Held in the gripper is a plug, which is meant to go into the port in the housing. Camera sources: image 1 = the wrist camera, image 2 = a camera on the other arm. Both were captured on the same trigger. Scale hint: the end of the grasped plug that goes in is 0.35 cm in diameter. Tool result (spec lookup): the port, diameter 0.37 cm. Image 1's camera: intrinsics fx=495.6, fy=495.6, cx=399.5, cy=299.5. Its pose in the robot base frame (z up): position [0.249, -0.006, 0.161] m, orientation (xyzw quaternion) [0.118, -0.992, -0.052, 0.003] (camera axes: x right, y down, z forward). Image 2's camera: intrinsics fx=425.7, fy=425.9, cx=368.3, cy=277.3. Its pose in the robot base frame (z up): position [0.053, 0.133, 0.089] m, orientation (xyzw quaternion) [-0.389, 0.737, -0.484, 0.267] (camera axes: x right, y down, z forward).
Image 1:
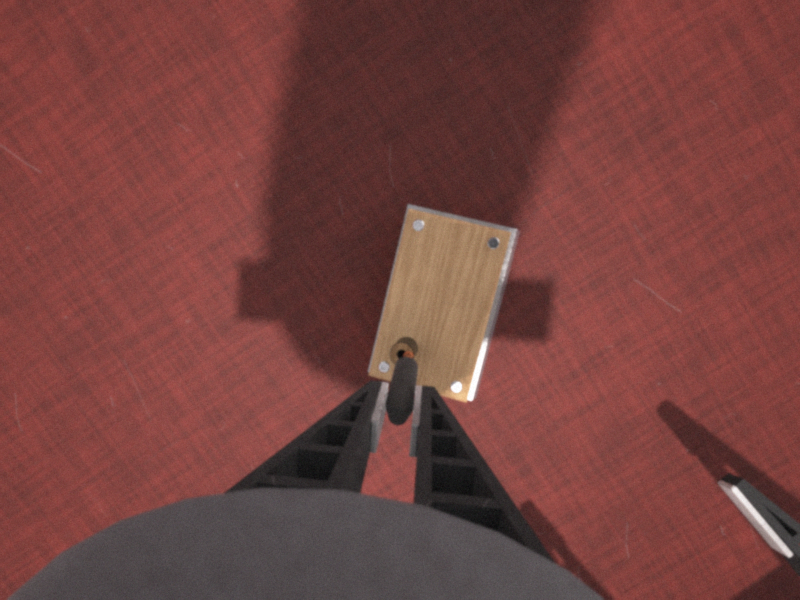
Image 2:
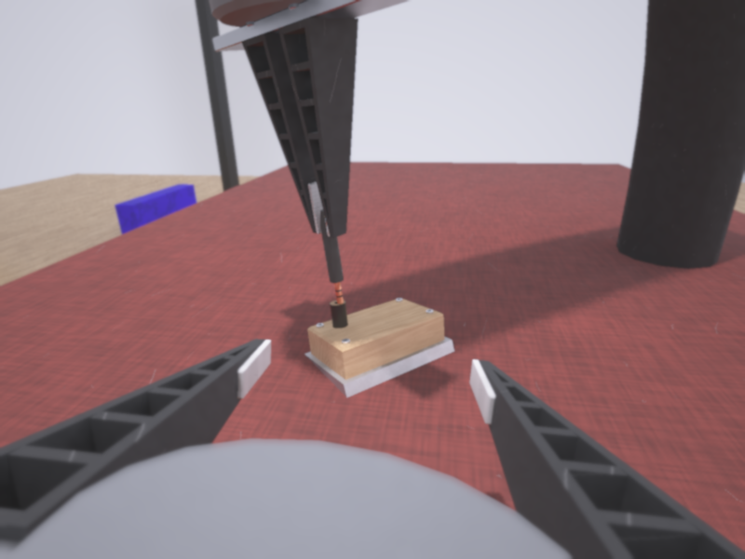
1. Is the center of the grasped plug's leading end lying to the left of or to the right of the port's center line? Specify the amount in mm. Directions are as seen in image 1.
Right, 2.5 mm
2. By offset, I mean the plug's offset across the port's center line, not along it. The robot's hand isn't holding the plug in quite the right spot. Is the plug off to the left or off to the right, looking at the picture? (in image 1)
It's off to the right.
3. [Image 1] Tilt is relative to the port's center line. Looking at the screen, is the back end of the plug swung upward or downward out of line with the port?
downward
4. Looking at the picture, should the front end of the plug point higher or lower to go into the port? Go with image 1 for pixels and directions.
lower
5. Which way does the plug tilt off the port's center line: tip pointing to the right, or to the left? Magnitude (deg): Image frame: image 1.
Left, 4.0 degrees
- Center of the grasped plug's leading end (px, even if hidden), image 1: [408, 355]
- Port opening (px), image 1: [401, 354]
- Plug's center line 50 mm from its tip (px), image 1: [398, 411]
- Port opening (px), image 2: [337, 302]
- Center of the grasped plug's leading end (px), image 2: [340, 303]
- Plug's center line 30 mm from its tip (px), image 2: [332, 252]
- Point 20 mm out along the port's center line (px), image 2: [333, 268]
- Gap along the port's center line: 0.3 mm
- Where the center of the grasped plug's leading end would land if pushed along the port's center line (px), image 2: [340, 303]
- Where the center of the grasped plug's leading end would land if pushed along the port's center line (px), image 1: [408, 355]
